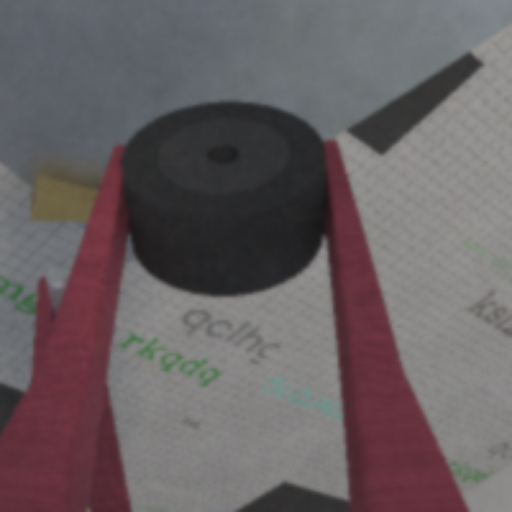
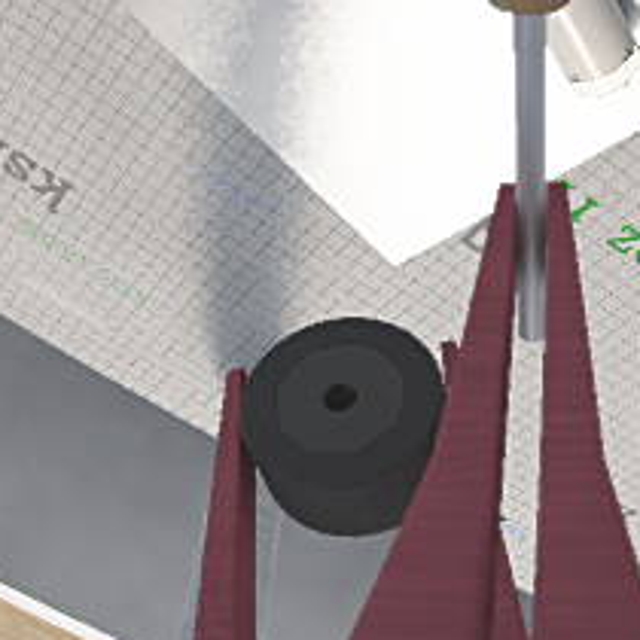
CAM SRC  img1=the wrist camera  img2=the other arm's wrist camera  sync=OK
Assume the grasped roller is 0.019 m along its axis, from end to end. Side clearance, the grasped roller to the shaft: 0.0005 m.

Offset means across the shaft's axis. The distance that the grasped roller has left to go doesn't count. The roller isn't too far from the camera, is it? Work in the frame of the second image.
Yes, it is.
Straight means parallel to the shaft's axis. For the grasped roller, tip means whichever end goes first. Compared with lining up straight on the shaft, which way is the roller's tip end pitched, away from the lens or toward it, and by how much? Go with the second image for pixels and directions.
Toward the lens, 17°
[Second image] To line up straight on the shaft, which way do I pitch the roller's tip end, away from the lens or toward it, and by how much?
Away from the lens, 17°
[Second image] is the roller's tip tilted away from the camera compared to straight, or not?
no
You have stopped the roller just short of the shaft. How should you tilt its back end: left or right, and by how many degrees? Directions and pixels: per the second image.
Left, 5°
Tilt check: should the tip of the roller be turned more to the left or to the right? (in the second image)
right
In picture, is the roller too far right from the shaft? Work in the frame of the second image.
No
